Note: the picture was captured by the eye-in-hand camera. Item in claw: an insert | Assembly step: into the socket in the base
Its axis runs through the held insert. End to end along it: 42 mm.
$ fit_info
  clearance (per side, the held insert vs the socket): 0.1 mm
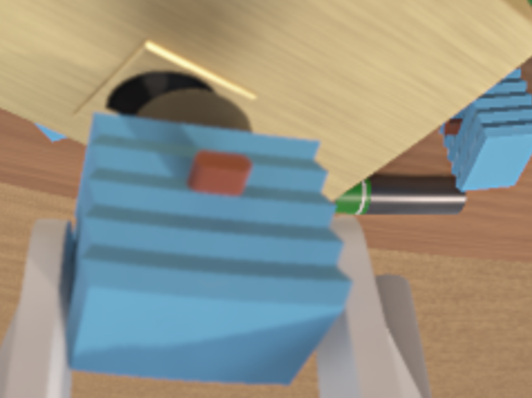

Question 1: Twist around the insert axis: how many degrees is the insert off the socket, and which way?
25°, counterclockwise

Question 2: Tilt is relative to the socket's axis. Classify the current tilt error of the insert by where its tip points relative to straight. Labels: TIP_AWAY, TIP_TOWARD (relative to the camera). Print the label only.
TIP_AWAY

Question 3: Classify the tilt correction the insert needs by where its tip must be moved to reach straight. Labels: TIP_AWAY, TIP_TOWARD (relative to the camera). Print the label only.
TIP_TOWARD

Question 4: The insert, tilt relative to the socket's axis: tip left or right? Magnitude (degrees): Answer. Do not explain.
0°

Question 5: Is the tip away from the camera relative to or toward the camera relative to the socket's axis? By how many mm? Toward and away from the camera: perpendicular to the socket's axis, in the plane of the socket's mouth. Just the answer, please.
4.5 mm toward

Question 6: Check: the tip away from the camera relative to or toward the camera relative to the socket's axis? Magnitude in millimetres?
4.5 mm toward
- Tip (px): (190, 133)
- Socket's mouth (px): (163, 109)
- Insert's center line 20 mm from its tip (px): (194, 221)
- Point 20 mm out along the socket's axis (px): (163, 198)
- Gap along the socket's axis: 9.5 mm
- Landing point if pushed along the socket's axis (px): (189, 92)
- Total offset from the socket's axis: 6.6 mm
